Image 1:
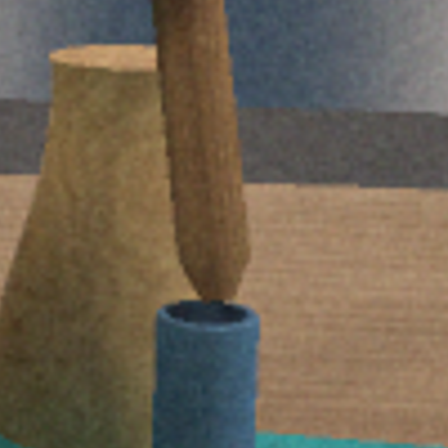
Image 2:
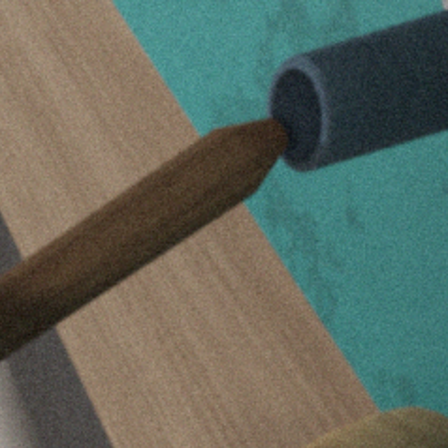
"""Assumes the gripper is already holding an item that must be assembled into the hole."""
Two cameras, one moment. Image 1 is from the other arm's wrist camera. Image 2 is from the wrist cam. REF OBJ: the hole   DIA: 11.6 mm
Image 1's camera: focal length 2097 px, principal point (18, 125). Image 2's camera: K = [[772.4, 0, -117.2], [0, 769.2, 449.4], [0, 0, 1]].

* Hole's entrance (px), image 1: (207, 312)
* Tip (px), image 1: (218, 301)
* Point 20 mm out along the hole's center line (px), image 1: (212, 171)
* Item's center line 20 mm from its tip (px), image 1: (203, 159)
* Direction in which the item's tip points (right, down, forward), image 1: [0.09, 0.99, -0.14]
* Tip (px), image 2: (276, 132)
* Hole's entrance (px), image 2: (295, 116)
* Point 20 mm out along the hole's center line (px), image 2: (142, 162)
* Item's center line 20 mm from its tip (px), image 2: (142, 223)
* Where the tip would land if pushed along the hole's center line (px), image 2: (283, 130)
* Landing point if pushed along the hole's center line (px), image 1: (218, 307)

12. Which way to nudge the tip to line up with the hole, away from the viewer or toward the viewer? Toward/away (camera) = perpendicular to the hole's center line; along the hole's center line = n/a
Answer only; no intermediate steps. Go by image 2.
Toward

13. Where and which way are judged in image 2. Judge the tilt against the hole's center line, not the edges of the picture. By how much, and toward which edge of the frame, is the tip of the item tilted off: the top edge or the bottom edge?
19° toward the top edge

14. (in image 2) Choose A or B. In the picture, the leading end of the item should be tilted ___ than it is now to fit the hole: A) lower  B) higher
A

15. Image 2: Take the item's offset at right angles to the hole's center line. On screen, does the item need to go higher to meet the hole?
Yes

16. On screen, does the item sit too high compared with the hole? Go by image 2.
No

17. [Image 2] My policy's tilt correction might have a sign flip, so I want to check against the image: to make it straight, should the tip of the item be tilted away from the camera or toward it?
The tip should be tilted away from the camera.

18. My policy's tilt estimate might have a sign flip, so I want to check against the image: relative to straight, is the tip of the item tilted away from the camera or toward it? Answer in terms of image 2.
The tip is tilted toward the camera.
